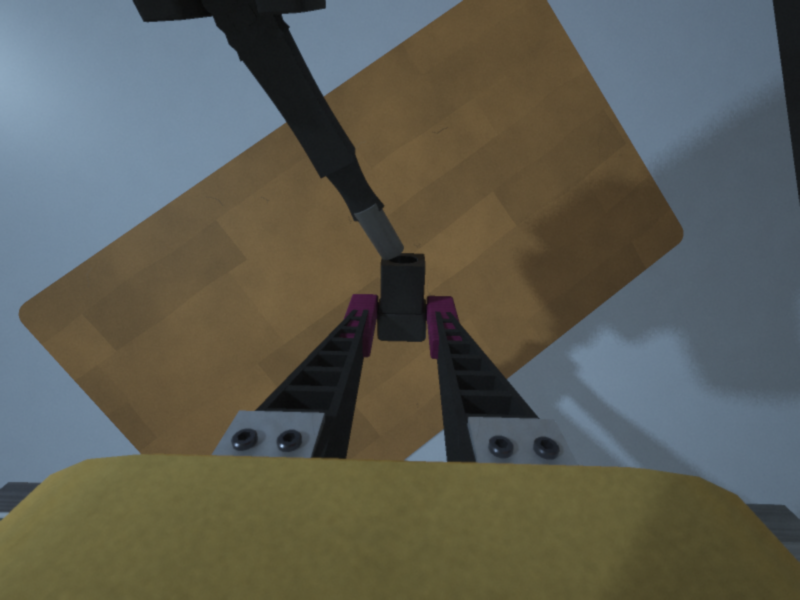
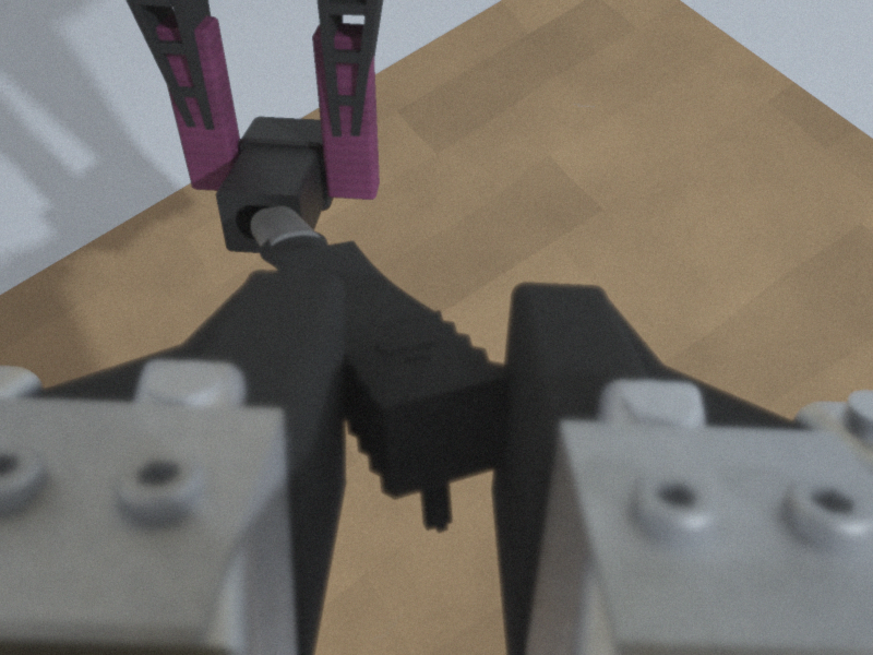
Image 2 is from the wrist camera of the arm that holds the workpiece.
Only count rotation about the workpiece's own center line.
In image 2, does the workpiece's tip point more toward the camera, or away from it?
away
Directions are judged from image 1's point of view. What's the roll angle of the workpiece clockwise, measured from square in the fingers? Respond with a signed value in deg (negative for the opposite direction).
-7.2
